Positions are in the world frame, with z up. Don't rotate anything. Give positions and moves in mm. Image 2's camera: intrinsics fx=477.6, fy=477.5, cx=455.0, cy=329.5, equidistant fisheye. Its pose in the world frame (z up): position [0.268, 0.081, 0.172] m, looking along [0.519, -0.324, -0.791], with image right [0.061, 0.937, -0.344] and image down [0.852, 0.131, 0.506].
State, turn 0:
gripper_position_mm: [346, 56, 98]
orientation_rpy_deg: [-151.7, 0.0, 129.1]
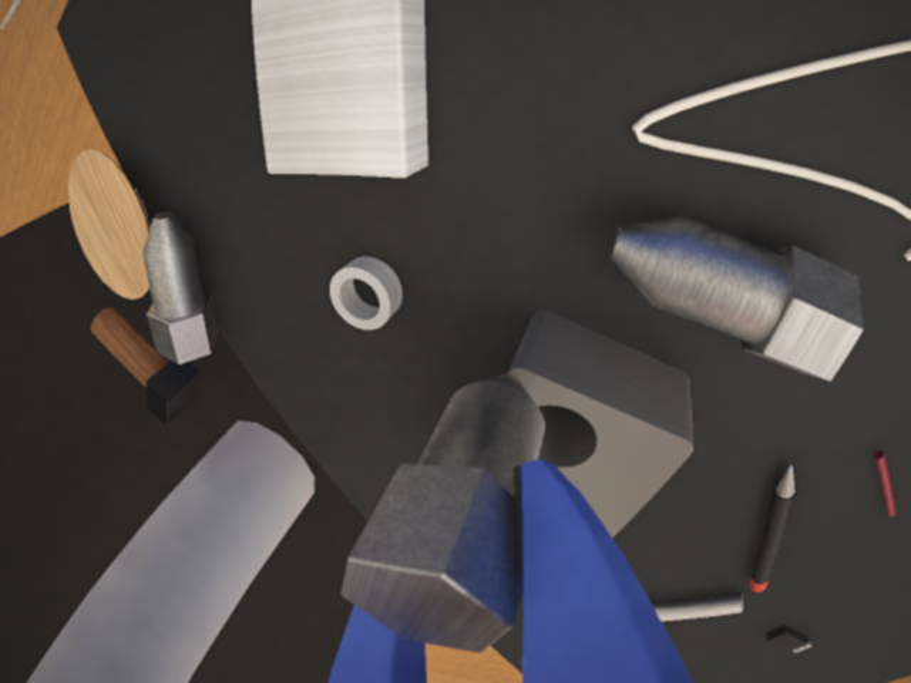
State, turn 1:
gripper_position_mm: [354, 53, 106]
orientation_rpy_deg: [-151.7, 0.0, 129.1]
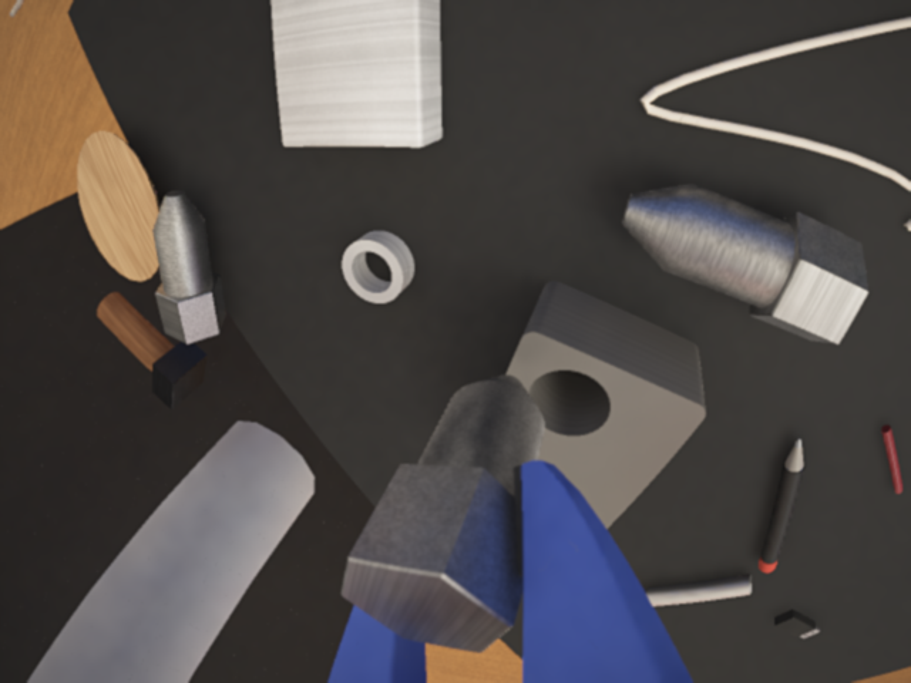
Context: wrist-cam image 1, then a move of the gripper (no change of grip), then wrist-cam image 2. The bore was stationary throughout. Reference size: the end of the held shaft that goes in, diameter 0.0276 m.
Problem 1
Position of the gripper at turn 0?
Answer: [346, 56, 98]
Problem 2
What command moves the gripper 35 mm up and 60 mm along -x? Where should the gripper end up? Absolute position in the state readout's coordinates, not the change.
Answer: [294, 53, 141]
